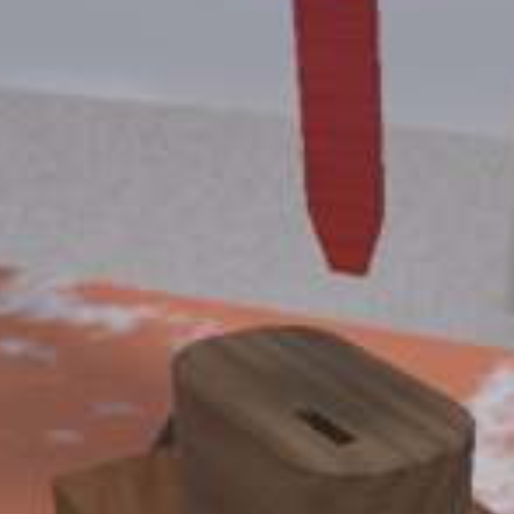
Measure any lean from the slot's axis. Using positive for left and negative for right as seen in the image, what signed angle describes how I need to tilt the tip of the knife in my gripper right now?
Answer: 4°
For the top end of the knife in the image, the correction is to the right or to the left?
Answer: right
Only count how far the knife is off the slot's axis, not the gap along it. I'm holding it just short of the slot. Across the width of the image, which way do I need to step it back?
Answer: To the left.
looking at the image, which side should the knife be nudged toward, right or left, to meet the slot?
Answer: left
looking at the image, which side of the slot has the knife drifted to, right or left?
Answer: right
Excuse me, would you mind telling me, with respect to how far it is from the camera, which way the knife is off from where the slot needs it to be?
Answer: Too near the camera
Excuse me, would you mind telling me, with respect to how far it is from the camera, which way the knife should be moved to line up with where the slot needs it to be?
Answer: Farther from the camera
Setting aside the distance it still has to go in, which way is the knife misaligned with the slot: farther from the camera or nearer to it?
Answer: Nearer
